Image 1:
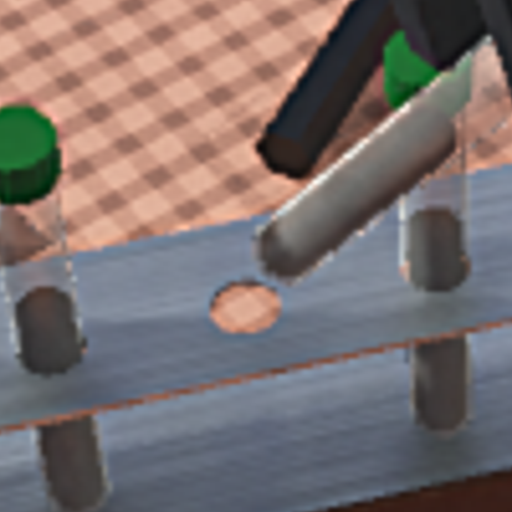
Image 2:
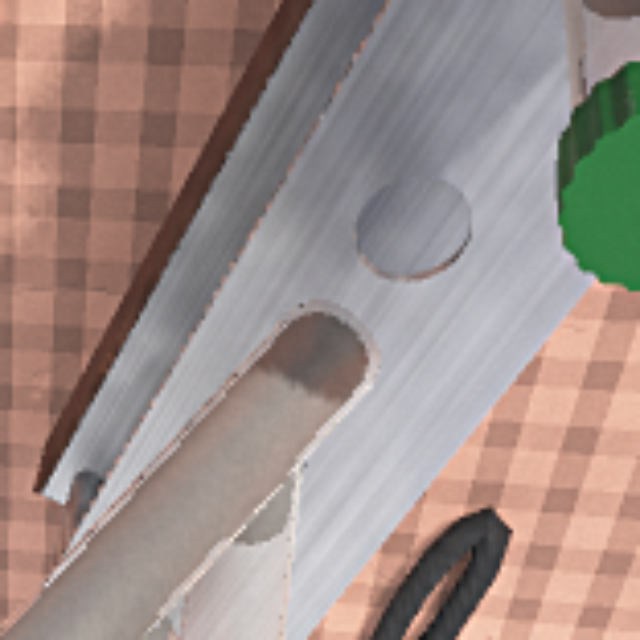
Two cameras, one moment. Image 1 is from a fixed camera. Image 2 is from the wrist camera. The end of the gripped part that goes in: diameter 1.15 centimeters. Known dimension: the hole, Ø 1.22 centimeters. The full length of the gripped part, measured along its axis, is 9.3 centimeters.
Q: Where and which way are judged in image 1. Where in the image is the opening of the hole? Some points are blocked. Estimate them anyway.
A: (245, 306)
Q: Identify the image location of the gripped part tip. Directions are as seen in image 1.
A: (278, 255)
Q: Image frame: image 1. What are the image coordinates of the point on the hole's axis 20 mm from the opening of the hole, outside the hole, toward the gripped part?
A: (236, 228)
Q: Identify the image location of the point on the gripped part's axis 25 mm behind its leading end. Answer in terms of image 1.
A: (349, 198)
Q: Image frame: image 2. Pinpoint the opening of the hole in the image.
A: (412, 230)
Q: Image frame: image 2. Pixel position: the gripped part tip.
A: (336, 341)
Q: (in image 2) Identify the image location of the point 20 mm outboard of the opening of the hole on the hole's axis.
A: (408, 332)
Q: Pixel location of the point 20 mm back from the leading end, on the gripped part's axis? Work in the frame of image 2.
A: (218, 471)
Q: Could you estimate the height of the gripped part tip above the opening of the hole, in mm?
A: 16
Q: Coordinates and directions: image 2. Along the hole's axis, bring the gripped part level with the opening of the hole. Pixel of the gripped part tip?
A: (344, 259)
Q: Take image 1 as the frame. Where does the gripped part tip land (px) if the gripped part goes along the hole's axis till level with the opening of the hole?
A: (285, 319)
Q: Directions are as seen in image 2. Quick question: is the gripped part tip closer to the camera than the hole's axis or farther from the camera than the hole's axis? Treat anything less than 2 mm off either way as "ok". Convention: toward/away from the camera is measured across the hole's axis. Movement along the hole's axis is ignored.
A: Farther
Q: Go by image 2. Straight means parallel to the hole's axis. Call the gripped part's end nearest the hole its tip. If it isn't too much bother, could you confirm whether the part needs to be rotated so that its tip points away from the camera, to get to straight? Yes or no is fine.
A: Yes
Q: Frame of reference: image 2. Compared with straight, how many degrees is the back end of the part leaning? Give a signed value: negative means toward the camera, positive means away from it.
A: +14°
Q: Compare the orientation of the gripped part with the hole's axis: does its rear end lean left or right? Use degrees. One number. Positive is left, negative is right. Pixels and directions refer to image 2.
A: 32
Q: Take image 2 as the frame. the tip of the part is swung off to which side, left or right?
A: right
